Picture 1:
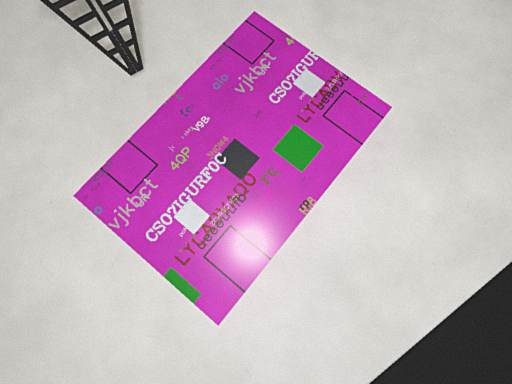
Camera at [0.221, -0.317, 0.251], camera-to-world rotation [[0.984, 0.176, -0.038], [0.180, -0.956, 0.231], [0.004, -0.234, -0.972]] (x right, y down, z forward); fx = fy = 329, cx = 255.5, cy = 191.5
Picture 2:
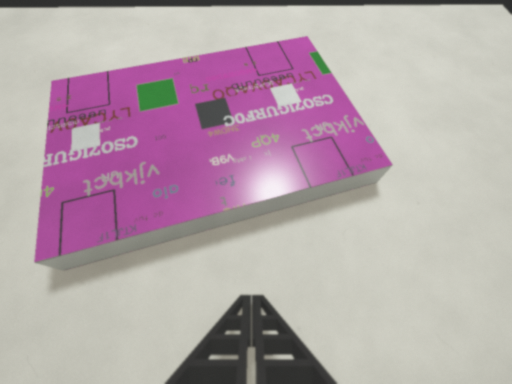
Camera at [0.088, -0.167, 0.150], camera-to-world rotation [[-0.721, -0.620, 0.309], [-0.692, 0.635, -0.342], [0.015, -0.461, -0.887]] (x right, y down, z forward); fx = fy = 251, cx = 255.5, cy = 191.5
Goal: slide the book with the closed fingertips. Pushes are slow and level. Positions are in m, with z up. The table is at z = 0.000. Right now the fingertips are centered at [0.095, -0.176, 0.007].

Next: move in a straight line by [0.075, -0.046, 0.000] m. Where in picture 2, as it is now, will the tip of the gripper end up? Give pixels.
[219, 162]

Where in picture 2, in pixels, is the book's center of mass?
[209, 130]

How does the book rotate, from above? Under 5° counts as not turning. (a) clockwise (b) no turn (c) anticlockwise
b

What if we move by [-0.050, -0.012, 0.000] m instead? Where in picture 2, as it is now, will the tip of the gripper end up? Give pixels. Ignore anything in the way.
[344, 357]

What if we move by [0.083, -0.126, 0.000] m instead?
[286, 97]

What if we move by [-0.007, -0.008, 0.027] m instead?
[277, 289]

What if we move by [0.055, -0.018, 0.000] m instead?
[209, 208]
